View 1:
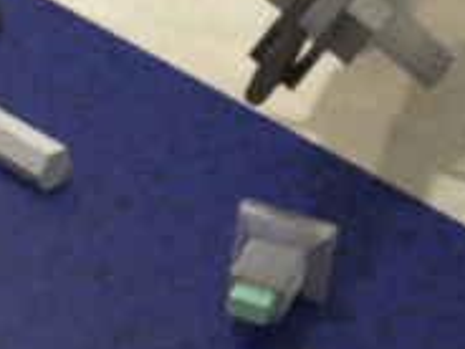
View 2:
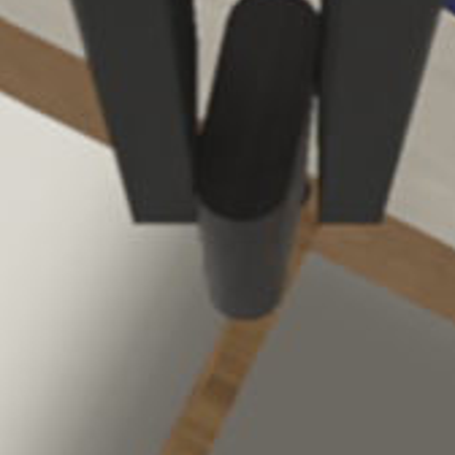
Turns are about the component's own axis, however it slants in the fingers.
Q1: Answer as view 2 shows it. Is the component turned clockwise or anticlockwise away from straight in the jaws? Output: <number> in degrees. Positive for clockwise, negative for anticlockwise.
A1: 11
